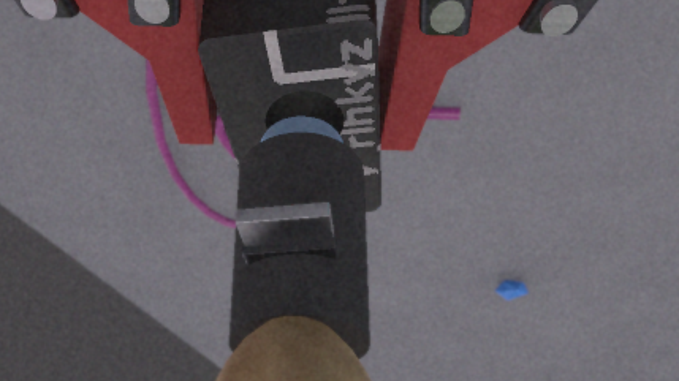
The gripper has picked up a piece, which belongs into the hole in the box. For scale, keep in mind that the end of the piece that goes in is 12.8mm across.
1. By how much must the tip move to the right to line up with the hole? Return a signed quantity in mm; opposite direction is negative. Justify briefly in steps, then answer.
Tip at (301, 147), hole at (304, 122)
Gap along the axis ≈ 10.0 mm
Pushed straight in, it lands at (302, 97)
Its miss has a component of 2.6 px to the left
Scale that way ≈ 6.16 px/mm
Offset = 2.6 / 6.16 = 0.4 mm
Answer: 0.4

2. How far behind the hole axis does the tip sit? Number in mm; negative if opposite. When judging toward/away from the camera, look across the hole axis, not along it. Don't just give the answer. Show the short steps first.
Tip at (301, 147), hole at (304, 122)
Gap along the axis ≈ 10.0 mm
Pushed straight in, it lands at (302, 97)
Its miss has a component of 25.7 px toward the viewer
Scale that way ≈ 4.79 px/mm
Offset = 25.7 / 4.79 = 5.4 mm
Answer: -5.4

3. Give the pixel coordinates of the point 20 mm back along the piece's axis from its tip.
(300, 260)

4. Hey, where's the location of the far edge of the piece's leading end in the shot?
(301, 174)

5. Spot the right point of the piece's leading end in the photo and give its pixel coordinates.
(341, 147)

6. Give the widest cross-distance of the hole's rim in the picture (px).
79

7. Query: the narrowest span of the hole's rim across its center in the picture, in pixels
60

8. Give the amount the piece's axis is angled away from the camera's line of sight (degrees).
48

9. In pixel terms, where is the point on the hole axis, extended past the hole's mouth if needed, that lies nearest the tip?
(304, 171)
